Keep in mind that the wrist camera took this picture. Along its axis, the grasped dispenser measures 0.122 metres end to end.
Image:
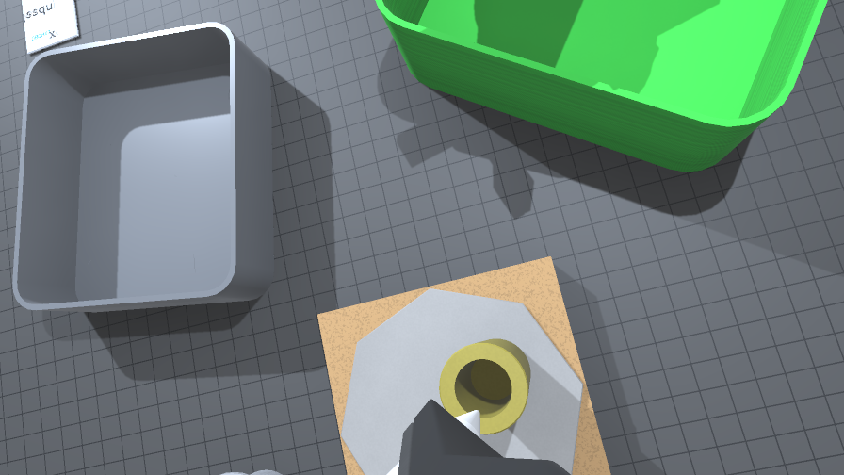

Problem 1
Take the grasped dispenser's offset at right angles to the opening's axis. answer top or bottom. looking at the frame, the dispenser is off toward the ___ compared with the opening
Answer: bottom
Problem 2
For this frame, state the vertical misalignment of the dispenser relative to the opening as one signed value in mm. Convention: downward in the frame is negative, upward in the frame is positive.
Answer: -6.2 mm
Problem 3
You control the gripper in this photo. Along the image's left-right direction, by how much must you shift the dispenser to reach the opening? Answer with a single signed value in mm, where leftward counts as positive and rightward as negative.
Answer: -1.2 mm
